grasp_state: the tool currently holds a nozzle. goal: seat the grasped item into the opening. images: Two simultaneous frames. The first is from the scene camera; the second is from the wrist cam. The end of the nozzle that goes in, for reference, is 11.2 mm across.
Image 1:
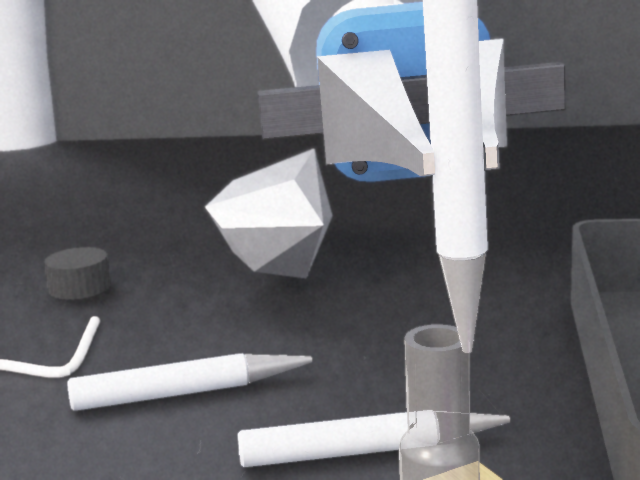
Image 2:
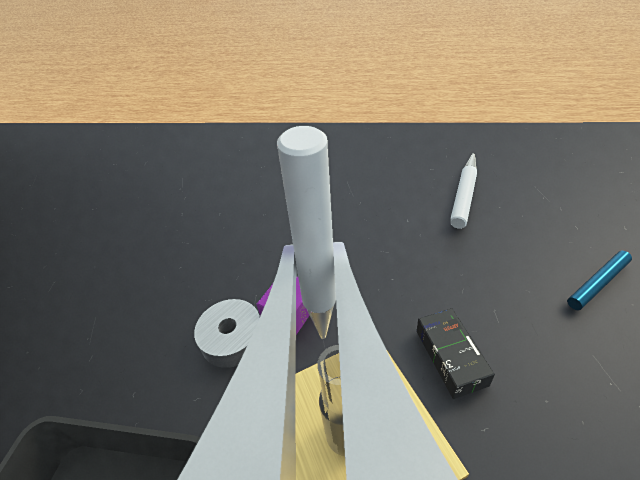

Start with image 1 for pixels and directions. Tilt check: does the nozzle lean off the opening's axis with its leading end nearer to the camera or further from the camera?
nearer
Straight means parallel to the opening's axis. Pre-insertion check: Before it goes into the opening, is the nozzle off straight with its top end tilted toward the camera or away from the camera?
Its top end is tilted 1.8° away from the camera.
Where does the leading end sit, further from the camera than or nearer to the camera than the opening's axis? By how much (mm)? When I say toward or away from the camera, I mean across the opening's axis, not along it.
11 mm nearer
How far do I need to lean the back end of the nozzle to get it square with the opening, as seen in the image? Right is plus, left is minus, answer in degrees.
2.0°
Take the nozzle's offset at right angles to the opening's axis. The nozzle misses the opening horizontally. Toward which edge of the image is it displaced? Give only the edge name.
right
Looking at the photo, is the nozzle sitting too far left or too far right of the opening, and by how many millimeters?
Too far right, 8 mm
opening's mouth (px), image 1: (436, 337)
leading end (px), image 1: (467, 351)
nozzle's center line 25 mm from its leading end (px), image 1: (462, 256)
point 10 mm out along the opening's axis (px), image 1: (436, 301)
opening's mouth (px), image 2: (338, 364)
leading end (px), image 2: (323, 336)
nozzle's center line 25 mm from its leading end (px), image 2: (319, 300)
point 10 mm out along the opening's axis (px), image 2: (337, 350)
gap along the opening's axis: 1 mm
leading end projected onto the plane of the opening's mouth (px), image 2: (323, 337)
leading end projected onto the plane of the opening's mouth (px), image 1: (467, 355)
